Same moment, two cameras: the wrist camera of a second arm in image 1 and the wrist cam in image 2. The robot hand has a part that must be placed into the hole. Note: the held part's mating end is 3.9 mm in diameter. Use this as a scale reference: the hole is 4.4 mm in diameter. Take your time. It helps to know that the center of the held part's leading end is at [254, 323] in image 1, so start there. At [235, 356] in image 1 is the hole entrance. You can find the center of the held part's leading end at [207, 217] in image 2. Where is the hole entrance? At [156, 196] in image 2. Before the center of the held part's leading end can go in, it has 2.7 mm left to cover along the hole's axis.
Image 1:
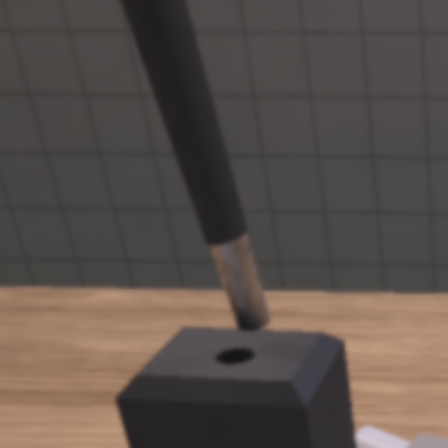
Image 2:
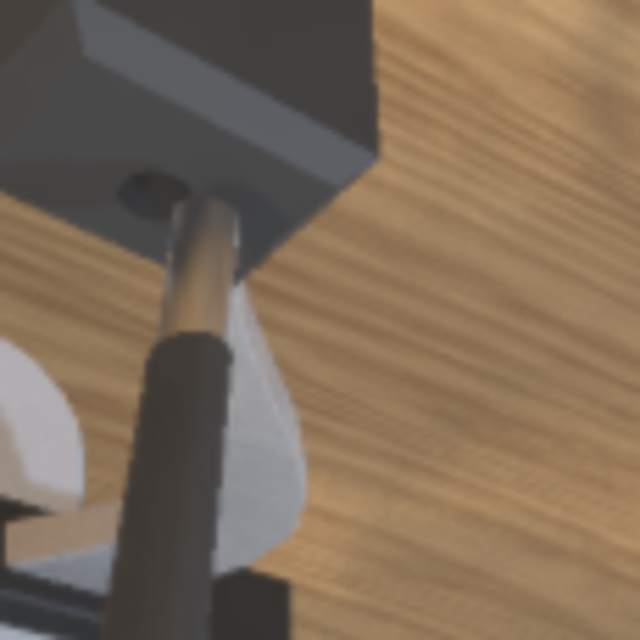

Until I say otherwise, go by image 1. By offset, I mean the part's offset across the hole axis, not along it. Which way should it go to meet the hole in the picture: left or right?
Left

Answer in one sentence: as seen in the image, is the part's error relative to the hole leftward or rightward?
Its error is rightward.

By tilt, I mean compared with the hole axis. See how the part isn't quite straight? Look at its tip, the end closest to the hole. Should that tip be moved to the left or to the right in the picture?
Left

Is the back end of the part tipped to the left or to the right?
left

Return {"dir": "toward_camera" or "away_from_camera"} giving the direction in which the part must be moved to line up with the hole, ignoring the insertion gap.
{"dir": "toward_camera"}
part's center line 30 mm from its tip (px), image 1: [163, 30]
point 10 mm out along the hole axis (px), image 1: [218, 270]
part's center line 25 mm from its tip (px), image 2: [161, 576]
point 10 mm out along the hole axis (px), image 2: [157, 333]
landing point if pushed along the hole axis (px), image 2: [206, 181]
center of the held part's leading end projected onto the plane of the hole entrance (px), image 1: [258, 345]
